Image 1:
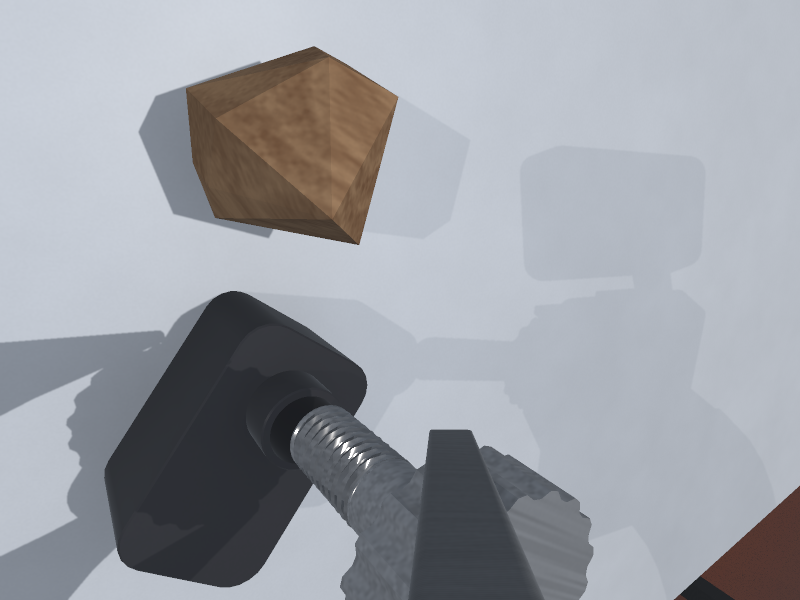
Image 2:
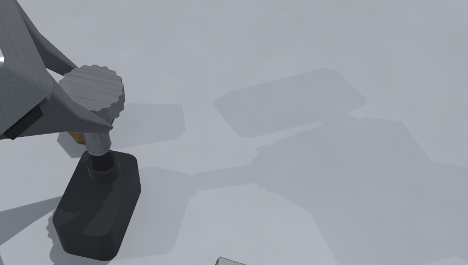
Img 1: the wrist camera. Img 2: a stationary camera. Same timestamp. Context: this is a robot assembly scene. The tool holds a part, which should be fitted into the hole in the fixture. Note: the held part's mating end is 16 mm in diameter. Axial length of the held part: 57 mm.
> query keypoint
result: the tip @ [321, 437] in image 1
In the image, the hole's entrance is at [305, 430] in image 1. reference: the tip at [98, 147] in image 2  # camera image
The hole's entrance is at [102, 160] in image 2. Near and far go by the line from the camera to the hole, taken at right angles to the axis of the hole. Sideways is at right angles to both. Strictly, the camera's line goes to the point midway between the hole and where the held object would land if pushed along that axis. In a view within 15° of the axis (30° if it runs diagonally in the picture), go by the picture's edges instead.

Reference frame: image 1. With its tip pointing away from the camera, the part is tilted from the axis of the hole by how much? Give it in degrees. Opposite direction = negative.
-2
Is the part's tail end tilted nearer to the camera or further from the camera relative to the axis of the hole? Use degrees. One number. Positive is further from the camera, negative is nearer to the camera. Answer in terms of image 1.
2
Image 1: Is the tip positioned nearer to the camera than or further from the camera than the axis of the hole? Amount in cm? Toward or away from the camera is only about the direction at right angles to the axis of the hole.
0.3 cm nearer
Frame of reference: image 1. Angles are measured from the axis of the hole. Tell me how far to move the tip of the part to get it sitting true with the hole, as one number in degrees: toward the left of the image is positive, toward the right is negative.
-2°
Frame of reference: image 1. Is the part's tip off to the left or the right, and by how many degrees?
The left, 2°
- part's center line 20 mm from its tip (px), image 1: [369, 483]
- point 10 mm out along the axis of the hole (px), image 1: [322, 449]
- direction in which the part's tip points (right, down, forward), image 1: [-0.56, -0.26, 0.79]
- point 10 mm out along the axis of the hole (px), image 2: [100, 151]
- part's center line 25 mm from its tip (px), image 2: [95, 122]
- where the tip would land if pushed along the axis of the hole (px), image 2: [100, 156]
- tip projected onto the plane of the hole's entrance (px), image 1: [303, 416]
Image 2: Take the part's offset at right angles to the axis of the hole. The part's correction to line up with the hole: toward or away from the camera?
Toward
